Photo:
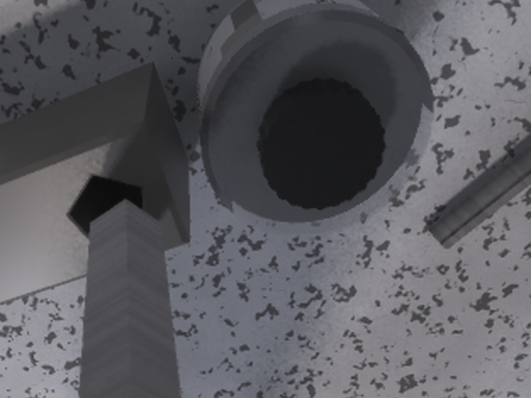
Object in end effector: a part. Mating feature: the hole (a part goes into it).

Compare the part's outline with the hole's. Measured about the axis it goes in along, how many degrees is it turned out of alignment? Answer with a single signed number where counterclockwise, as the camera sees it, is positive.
-23 degrees
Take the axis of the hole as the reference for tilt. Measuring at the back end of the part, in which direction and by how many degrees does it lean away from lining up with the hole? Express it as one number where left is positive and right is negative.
-5°
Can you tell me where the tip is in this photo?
(125, 233)
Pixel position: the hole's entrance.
(109, 213)
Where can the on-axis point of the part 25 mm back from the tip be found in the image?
(126, 284)
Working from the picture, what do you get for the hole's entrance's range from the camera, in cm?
18.8 cm
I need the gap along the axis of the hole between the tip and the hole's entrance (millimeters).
10
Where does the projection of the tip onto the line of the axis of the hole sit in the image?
(105, 229)
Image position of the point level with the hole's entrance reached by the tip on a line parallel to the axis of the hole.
(128, 217)
